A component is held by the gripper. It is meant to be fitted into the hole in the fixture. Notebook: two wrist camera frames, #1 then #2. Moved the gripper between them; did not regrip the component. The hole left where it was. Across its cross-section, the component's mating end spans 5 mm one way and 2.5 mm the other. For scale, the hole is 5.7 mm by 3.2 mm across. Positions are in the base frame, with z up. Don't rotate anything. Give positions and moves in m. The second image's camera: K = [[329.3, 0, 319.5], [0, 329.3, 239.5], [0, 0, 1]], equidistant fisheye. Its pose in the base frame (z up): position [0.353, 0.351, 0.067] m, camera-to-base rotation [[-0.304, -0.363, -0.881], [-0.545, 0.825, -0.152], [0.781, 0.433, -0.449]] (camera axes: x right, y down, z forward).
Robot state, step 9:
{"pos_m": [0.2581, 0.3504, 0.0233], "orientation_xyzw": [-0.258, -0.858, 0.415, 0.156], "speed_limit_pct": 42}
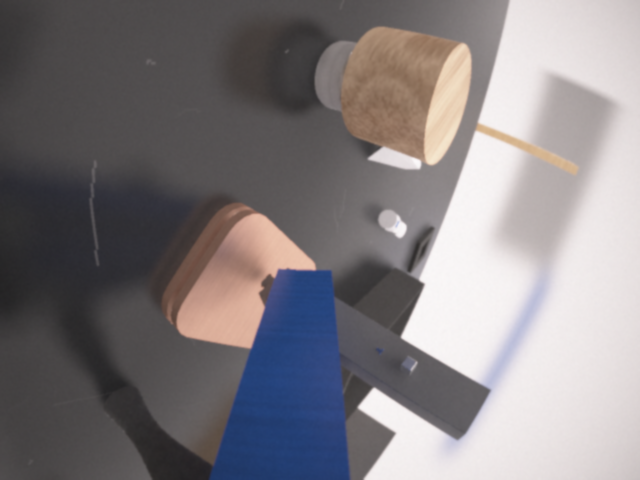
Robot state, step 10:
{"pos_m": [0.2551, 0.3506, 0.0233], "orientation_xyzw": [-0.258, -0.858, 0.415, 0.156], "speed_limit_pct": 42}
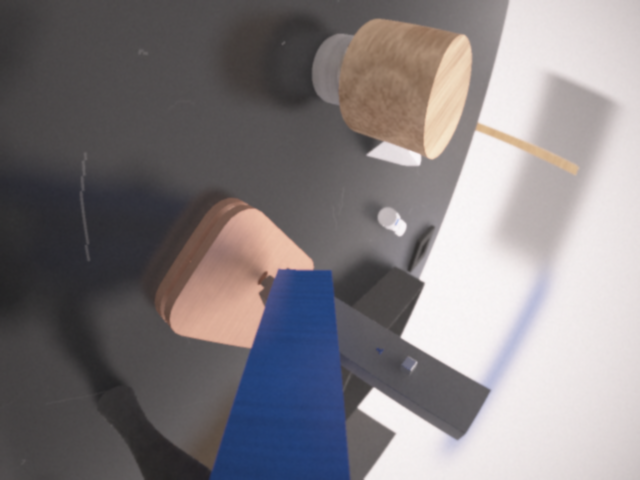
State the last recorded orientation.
[-0.258, -0.858, 0.415, 0.156]
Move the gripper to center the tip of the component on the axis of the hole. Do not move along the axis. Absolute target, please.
[0.2554, 0.3506, 0.0233]
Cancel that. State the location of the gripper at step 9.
[0.2581, 0.3504, 0.0233]
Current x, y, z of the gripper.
[0.2551, 0.3506, 0.0233]
